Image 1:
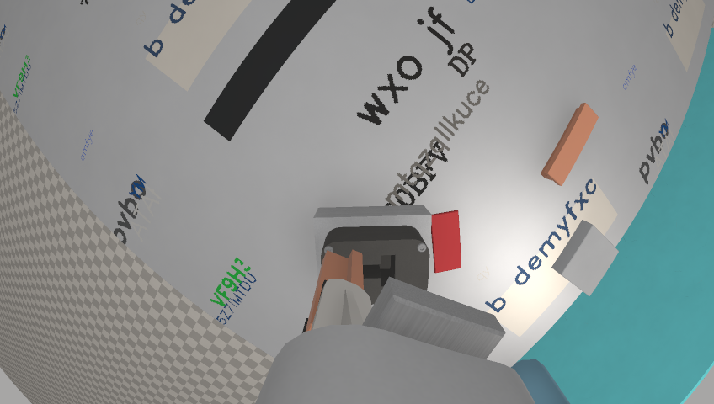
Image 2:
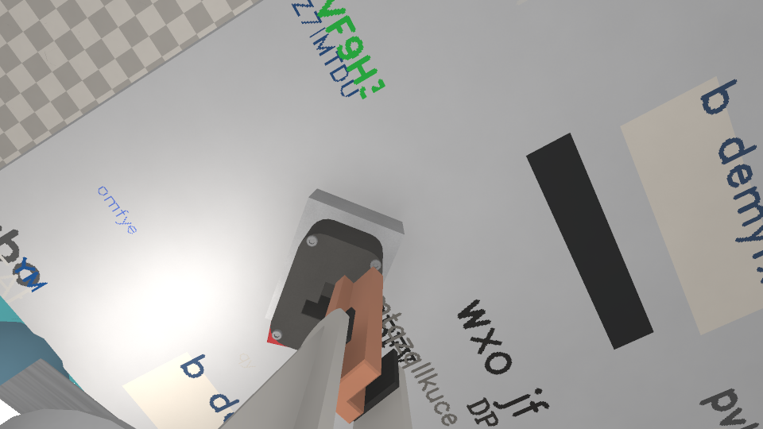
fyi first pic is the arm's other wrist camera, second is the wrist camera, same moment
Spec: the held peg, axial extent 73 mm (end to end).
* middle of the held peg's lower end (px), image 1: (340, 260)
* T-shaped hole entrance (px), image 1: (377, 271)
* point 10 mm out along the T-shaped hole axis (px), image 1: (378, 278)
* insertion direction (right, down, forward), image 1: [0.00, -0.23, 0.97]
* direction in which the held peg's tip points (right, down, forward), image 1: [0.00, -0.23, 0.97]
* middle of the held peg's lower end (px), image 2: (363, 283)
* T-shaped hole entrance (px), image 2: (327, 303)
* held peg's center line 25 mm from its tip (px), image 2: (360, 308)
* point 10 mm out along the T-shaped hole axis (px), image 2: (324, 312)
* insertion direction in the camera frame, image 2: [0.01, -0.24, 0.97]
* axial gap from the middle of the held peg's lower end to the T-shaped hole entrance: 10.1 mm
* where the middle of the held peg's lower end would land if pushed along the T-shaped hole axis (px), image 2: (364, 274)
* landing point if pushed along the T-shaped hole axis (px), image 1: (341, 254)

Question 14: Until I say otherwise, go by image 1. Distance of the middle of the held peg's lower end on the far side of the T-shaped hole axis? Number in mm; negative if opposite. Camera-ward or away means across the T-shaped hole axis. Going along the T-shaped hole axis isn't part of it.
-12.5

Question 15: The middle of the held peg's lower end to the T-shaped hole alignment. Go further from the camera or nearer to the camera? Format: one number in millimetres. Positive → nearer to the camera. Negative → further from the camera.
-12.5

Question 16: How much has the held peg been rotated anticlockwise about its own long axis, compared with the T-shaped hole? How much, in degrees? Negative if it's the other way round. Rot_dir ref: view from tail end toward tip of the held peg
-25

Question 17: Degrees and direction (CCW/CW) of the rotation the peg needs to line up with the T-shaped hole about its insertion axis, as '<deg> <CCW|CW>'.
25 CCW

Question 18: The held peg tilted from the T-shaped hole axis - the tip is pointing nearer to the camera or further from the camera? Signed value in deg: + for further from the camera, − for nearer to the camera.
0

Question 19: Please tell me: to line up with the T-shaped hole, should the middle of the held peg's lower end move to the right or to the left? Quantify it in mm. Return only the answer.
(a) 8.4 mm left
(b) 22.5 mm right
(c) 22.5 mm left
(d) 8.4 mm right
b

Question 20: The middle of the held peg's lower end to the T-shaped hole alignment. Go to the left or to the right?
right

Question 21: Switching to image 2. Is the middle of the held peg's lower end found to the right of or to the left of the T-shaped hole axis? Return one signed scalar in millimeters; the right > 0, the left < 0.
15.9
